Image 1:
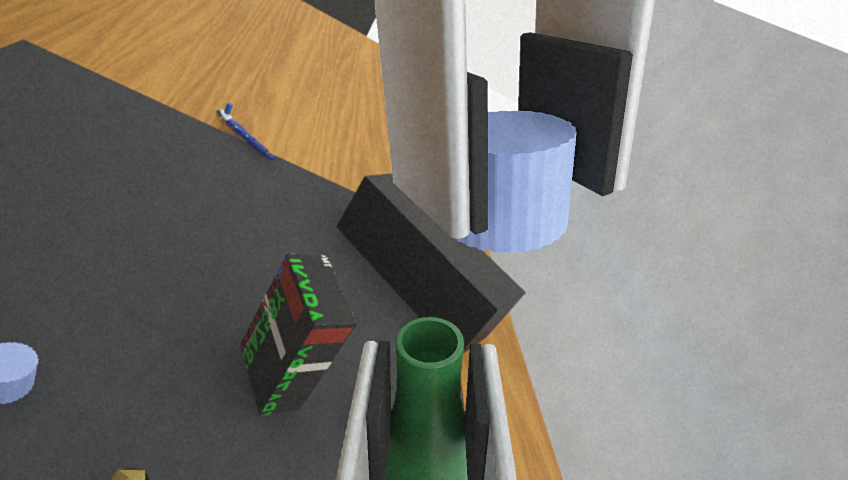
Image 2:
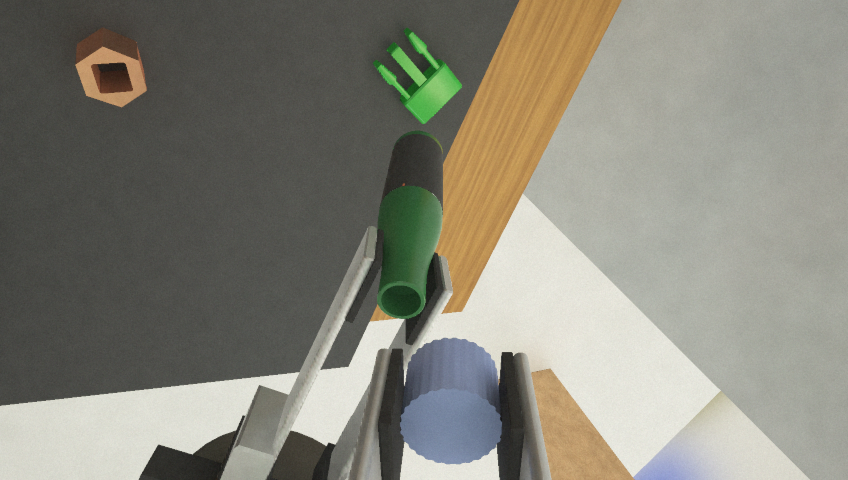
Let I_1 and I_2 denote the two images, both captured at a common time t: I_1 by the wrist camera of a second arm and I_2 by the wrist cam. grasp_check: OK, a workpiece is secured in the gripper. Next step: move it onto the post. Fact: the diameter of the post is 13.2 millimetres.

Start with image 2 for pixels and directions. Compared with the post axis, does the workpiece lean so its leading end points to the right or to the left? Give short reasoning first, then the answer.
Leading end at (451, 374)
10 mm back along its center line: (451, 406)
If it were straight, that would be at (452, 410)
The difference has a component of 1.5 px to the left
At about 4.72 px/mm, that's 1.5 / 4.72 = 0.3 mm
Its back end leans asin(0.3 / 10) = 2° that way, so its leading end points to the right
Answer: right

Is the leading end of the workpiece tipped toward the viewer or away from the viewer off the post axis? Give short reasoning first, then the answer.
Leading end at (451, 374)
10 mm back along its center line: (451, 406)
If it were straight, that would be at (452, 410)
The difference has a component of 3.6 px toward the viewer
At about 3.13 px/mm, that's 3.6 / 3.13 = 1.2 mm
Its back end leans asin(1.2 / 10) = 7° that way, so its leading end points away from the viewer
Answer: away

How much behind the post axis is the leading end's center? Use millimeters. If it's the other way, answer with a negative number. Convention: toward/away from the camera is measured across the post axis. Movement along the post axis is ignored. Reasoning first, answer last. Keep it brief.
Image 2: leading end at (451, 374), post at (401, 301)
Image 1: leading end at (505, 220), post at (429, 340)
Let g be the gap along the axis, d the offset away from image 2's camera, and s the offset to the right in image 2
s ≈ 13.5 mm
In image 2 it looks 15.3 mm out along the axis: 0.64 g + 0.77 d - 0.06 s = 15.3
In image 1 it looks 20.6 mm out along the axis: 0.67 g - 0.68 d + 0.3 s = 20.6
Solving: g = 24.9 mm, d = 0.2 mm
Answer: 0.2

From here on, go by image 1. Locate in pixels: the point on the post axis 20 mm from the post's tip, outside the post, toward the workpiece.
(431, 259)

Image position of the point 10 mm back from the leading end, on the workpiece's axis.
(506, 166)

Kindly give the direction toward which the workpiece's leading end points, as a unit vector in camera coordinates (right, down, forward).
[0.06, 0.86, 0.51]

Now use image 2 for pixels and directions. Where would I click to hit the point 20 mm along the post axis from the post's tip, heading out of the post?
(394, 355)

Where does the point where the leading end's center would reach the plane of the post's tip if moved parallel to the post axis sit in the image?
(450, 304)

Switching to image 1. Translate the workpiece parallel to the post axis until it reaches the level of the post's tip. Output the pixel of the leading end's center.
(492, 322)
